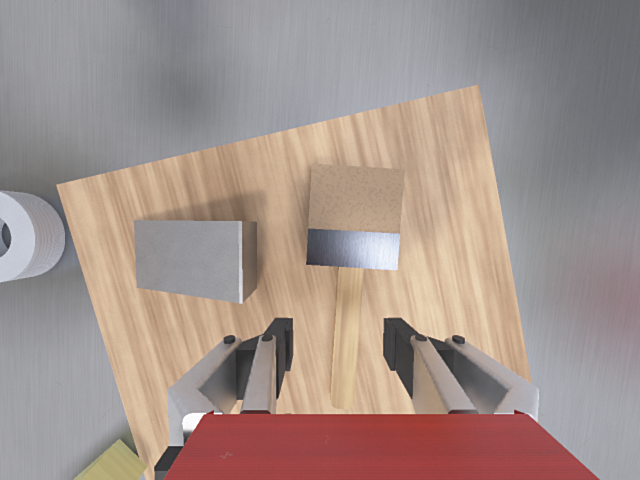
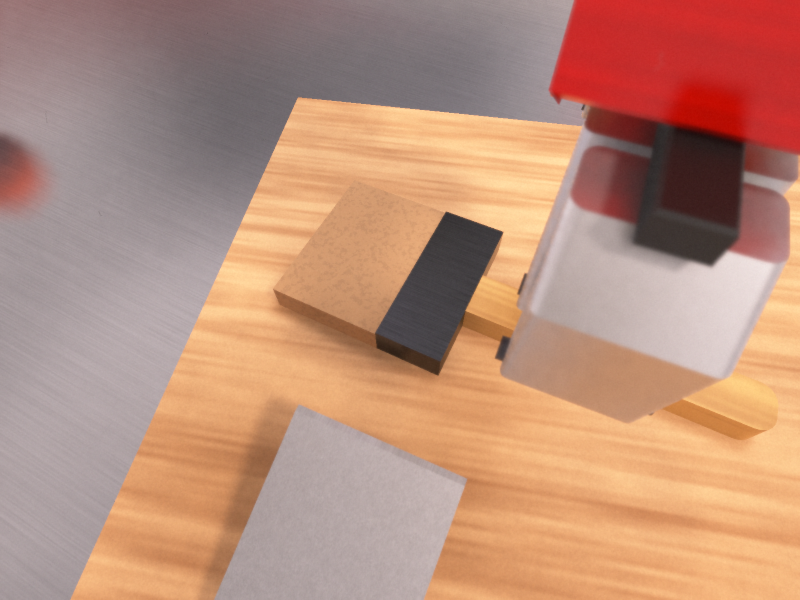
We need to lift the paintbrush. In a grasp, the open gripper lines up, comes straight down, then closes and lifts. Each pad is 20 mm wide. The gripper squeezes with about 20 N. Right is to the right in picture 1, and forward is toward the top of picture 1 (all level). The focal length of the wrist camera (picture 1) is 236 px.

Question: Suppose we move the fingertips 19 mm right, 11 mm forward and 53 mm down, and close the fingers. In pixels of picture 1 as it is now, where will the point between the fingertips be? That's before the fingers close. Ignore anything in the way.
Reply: [358, 288]

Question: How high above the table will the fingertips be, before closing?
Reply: 6 mm

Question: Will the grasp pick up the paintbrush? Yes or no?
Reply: Yes

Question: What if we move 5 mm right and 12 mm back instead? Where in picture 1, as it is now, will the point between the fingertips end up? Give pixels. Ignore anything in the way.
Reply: [348, 358]

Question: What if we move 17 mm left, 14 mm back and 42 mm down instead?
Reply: [309, 327]

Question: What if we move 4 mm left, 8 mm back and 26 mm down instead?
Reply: [329, 329]

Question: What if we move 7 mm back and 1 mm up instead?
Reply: [338, 350]

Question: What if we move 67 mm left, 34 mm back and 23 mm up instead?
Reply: [188, 436]

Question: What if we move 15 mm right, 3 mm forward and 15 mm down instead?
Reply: [360, 319]

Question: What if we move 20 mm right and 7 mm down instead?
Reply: [372, 330]
